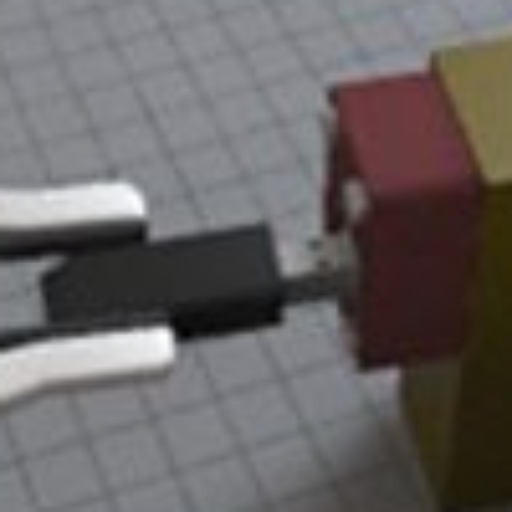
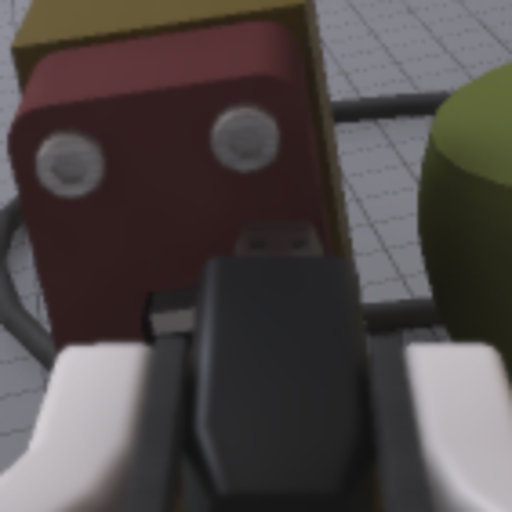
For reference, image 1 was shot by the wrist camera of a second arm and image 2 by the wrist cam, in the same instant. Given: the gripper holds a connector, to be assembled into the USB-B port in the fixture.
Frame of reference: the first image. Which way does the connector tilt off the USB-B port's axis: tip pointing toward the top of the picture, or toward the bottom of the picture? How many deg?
0°

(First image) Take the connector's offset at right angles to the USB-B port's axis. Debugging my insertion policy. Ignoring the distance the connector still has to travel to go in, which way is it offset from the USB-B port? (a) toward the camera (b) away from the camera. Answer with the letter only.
a

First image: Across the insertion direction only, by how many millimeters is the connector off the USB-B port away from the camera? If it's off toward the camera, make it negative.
-11.1 mm

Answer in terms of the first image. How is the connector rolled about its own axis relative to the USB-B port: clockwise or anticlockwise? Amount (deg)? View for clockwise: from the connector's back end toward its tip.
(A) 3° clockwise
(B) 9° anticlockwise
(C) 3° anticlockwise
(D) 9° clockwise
D

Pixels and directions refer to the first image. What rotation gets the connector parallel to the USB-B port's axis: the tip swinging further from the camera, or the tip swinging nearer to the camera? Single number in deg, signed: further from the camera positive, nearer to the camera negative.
0

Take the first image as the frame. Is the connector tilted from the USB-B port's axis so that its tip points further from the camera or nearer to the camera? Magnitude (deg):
0°

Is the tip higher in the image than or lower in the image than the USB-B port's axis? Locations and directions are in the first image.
Lower

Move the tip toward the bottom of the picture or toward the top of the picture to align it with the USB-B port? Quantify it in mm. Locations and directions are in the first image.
3.5 mm up
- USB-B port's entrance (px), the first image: (343,239)
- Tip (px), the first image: (354,260)
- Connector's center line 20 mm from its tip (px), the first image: (223,282)
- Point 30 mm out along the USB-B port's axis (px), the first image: (153,270)
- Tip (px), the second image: (278,254)
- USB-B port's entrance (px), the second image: (185,324)
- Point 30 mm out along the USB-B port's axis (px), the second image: (167,496)
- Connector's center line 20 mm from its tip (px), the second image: (279,356)
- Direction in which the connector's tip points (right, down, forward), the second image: [-0.01, -0.43, 0.90]
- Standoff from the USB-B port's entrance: 0.9 mm
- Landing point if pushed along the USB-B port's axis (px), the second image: (278,250)
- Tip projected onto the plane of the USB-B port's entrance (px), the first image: (360,259)
